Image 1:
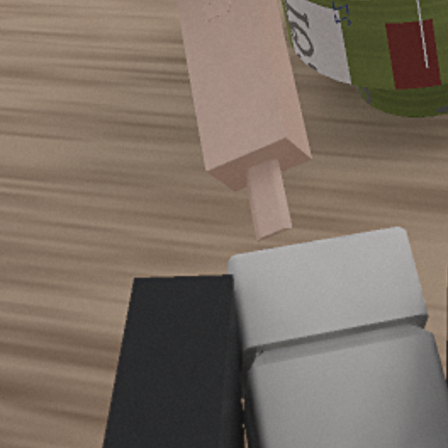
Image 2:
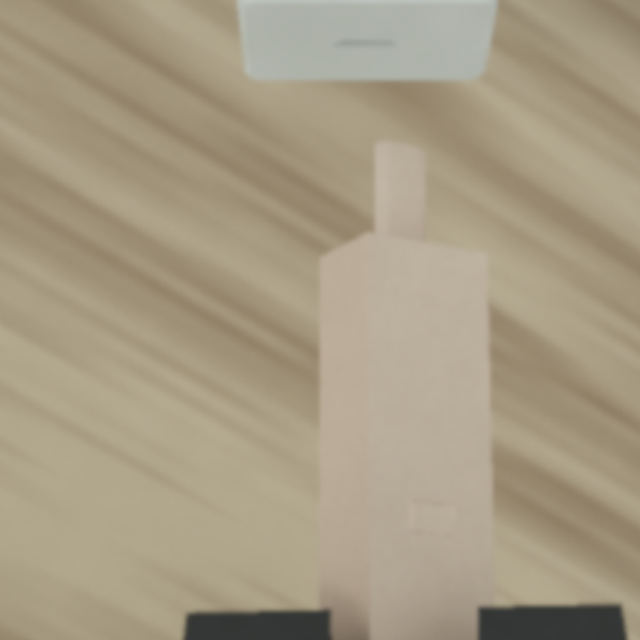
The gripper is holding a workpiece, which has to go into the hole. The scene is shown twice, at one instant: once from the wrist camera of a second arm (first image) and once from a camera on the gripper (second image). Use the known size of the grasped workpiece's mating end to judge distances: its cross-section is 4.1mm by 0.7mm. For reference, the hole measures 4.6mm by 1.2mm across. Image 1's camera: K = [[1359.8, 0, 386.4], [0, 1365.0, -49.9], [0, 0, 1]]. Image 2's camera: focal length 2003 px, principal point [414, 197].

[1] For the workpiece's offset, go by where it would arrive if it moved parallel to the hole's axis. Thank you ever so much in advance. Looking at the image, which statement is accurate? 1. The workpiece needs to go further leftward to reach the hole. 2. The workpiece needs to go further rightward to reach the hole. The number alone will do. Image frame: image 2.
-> 1
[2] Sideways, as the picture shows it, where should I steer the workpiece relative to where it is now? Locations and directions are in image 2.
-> Further left
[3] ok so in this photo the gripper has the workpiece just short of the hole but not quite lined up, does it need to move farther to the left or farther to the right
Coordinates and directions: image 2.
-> farther to the left
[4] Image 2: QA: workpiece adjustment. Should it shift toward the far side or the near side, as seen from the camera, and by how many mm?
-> Near side, 4.1 mm
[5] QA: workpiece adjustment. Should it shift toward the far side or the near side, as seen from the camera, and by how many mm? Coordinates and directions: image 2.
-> Near side, 4.1 mm
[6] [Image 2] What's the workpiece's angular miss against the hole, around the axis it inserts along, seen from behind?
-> 30 degrees clockwise
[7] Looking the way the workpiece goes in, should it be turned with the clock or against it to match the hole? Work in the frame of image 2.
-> Against it
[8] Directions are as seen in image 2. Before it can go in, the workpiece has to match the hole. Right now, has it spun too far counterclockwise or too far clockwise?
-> clockwise
